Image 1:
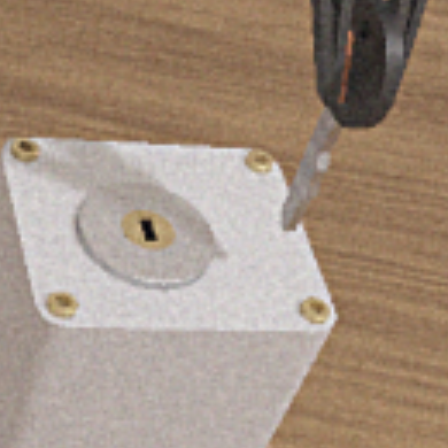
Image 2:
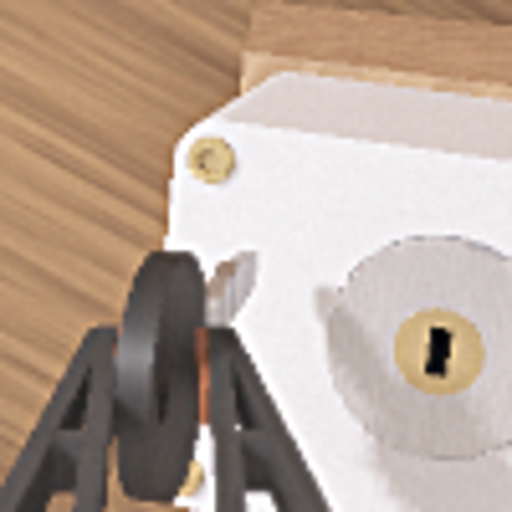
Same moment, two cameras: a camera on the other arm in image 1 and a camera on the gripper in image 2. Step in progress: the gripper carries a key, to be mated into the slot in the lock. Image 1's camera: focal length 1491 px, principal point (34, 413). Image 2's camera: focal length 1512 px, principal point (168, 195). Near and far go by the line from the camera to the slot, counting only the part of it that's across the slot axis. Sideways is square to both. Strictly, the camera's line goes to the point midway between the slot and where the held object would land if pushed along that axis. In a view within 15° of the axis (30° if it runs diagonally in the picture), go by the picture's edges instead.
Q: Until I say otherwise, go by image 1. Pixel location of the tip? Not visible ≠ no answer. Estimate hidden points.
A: (288, 228)
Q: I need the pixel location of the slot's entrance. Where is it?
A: (148, 229)
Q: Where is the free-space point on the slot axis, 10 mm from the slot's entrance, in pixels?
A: (160, 197)
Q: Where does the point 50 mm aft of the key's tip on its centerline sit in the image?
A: (369, 38)
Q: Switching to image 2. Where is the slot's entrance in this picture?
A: (438, 352)
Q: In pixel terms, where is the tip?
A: (249, 257)
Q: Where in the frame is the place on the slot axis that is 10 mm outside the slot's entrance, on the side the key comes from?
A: (430, 376)
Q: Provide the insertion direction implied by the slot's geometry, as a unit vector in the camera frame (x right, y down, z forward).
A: [0.28, -0.21, 0.94]
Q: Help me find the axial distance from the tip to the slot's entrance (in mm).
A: 15.0 mm
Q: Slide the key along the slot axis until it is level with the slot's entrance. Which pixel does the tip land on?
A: (274, 230)
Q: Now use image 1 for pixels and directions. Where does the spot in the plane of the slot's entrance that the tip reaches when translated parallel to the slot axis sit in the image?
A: (264, 276)
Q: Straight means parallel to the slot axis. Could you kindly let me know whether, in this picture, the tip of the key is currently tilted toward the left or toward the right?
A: The tip is tilted toward the right.
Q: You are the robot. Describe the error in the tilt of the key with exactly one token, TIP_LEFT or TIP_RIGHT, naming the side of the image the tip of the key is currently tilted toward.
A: TIP_RIGHT
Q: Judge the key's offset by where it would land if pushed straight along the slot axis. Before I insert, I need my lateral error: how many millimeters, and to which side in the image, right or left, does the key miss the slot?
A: 27.9 mm, right
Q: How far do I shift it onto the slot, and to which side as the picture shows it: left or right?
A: 27.9 mm to the left
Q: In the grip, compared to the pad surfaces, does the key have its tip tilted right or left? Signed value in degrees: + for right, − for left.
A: -14
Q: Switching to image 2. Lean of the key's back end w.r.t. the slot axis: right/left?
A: right
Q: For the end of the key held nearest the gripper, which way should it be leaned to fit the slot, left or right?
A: left
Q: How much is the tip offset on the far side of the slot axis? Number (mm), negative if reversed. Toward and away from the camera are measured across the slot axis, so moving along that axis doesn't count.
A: -3.0
